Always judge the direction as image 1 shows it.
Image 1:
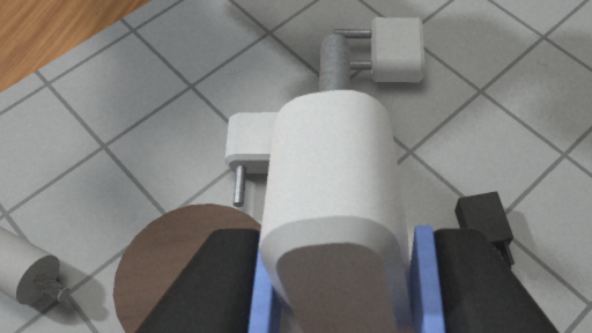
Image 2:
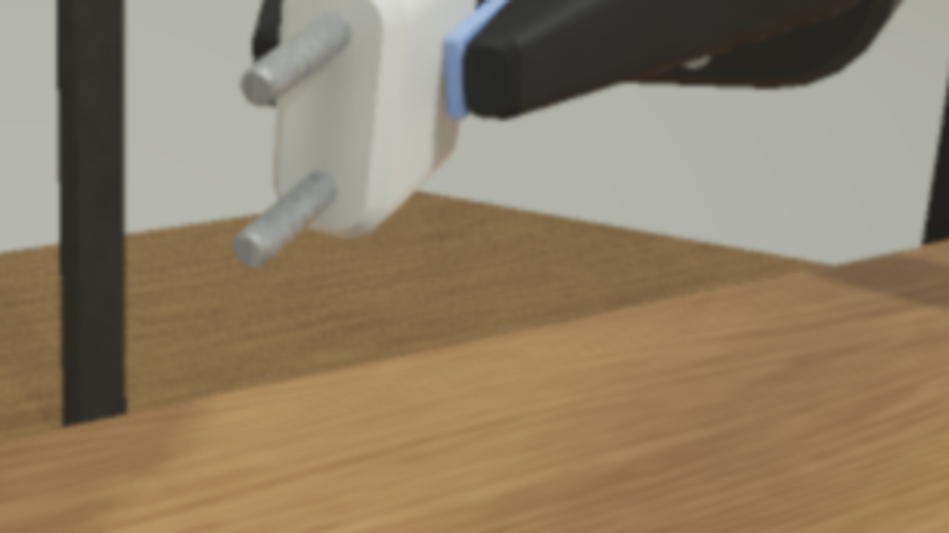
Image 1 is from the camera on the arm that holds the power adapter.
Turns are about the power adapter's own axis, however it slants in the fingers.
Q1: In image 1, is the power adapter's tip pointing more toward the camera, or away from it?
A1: away
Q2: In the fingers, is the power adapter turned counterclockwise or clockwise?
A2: counterclockwise
